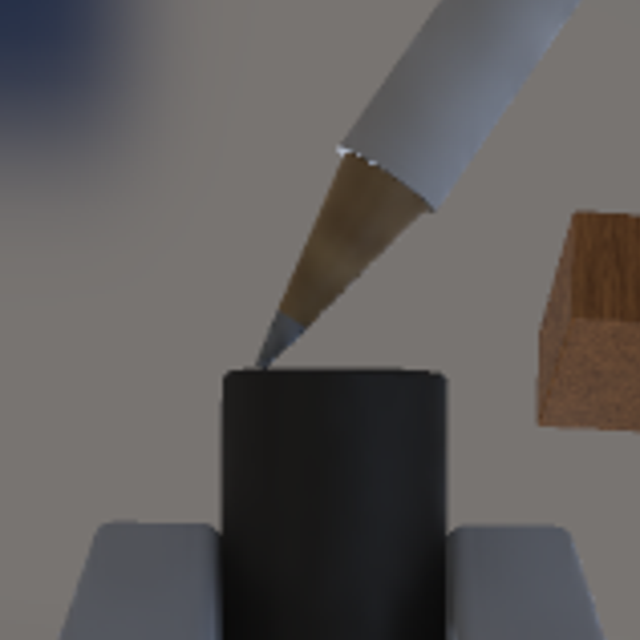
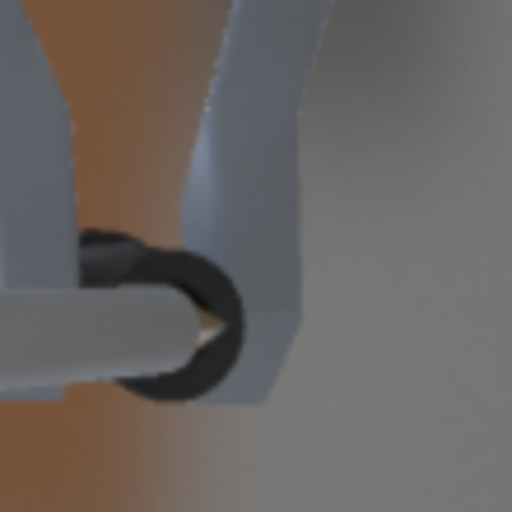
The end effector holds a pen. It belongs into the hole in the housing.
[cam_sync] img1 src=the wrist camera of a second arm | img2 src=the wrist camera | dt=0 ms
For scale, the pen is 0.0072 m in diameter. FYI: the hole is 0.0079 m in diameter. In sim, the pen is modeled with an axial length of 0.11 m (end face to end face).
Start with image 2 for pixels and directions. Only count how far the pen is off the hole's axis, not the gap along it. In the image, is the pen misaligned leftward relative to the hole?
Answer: No
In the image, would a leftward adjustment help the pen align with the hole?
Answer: Yes
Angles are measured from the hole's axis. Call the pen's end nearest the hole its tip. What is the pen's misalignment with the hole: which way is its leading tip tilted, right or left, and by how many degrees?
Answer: Right, 33 degrees
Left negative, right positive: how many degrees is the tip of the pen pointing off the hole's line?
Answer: 33°
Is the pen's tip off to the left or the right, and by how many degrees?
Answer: The right, 33°
